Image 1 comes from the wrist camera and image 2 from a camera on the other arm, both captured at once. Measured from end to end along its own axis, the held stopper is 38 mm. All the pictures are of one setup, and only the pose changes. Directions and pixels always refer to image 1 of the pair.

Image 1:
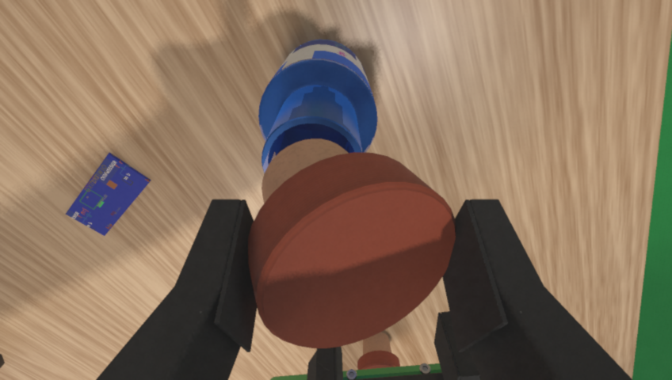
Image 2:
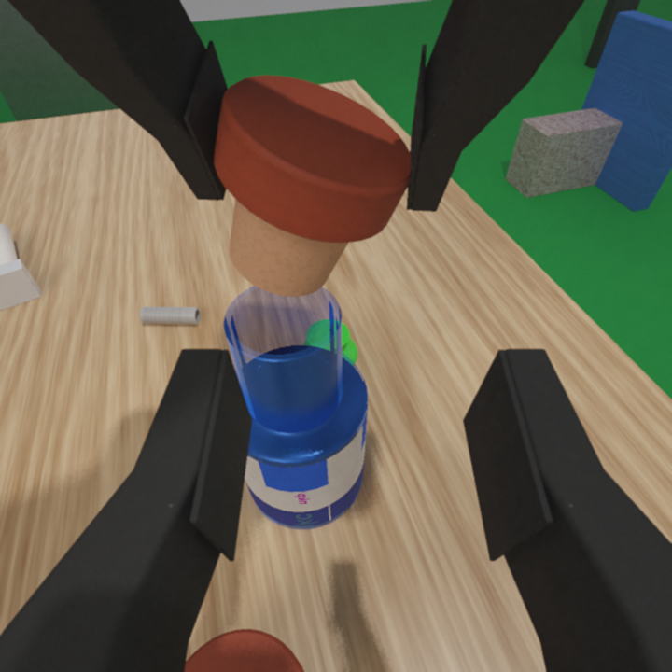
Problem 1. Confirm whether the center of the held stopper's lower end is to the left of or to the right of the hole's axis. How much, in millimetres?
0.0 mm
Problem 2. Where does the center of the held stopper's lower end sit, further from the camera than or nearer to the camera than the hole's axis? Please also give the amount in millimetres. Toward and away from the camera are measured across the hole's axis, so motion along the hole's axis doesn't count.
3.8 mm nearer
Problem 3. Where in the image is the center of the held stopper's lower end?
[310, 183]
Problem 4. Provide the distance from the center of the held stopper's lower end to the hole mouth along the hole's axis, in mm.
18.2

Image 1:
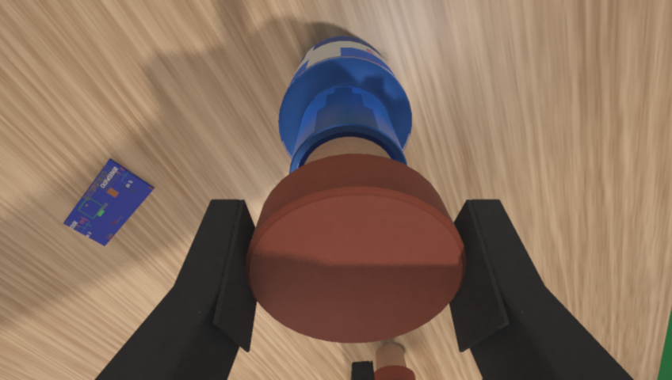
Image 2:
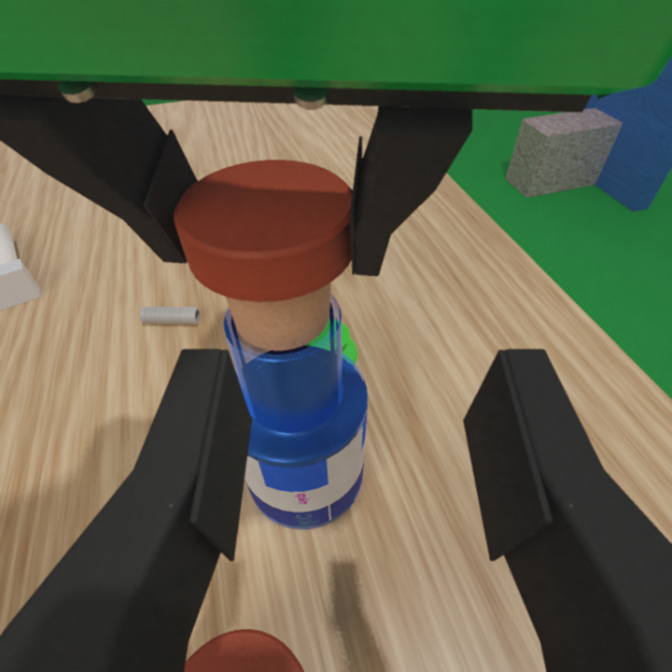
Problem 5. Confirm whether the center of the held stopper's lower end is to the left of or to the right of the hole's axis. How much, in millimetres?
0.0 mm
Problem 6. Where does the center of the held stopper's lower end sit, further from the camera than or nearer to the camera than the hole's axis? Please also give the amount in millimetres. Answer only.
0.0 mm
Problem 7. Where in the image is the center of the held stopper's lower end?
[348, 180]
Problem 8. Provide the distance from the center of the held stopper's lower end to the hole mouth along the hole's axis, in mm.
0.2
